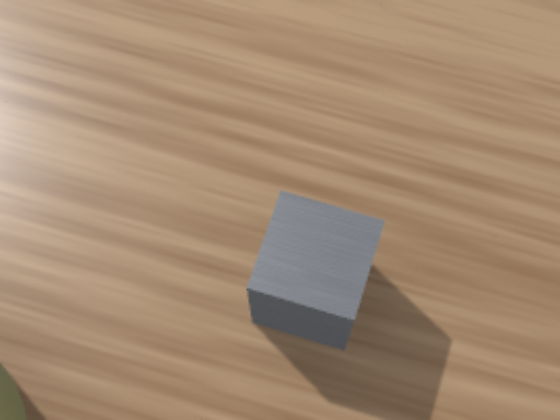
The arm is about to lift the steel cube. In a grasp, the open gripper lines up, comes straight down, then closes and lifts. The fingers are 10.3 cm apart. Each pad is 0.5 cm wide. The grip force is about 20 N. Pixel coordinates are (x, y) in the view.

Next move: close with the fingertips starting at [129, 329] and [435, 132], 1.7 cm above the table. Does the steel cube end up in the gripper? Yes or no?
No
